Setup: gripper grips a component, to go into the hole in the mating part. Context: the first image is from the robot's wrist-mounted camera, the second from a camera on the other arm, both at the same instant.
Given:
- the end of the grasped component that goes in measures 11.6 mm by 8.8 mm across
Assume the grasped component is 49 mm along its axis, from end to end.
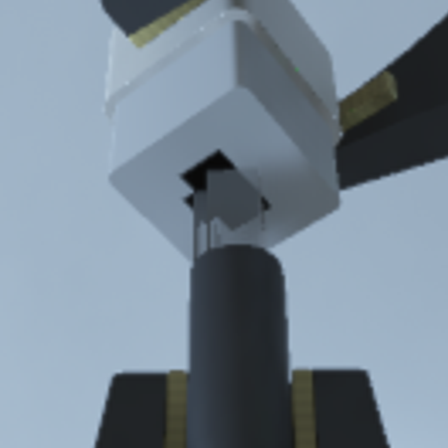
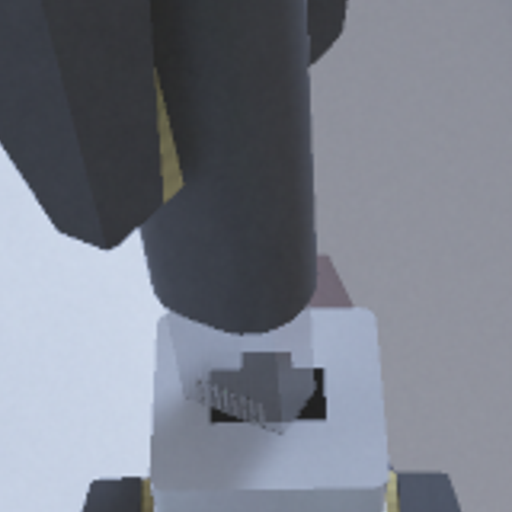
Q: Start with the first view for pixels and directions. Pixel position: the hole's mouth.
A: (226, 191)
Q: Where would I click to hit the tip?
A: (237, 201)
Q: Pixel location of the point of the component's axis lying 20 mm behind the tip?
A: (238, 313)
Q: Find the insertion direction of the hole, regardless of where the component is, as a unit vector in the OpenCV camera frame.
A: [-0.02, -0.77, 0.64]
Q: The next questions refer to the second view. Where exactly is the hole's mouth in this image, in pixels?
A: (267, 394)
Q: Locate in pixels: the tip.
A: (249, 394)
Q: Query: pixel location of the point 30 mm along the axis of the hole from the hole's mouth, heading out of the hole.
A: (263, 153)
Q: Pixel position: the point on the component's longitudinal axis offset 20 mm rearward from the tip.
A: (228, 239)
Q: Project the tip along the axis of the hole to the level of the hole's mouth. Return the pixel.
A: (249, 398)
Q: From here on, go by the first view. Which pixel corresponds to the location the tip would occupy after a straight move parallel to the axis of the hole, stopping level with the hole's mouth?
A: (237, 198)
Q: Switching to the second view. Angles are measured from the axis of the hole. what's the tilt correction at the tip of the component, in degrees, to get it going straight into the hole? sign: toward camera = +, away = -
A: -3°
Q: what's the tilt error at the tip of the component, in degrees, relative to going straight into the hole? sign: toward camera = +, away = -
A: +3°
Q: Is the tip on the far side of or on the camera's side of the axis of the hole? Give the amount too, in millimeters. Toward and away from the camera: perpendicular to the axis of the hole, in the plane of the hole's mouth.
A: 0 mm
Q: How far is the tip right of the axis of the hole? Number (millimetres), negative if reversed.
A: -2
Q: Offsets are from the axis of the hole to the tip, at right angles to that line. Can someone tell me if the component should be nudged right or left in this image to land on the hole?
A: It should be nudged right.
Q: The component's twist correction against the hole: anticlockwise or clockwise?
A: The twist correction is anticlockwise.
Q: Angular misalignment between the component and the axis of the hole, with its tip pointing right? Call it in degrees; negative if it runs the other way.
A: 3
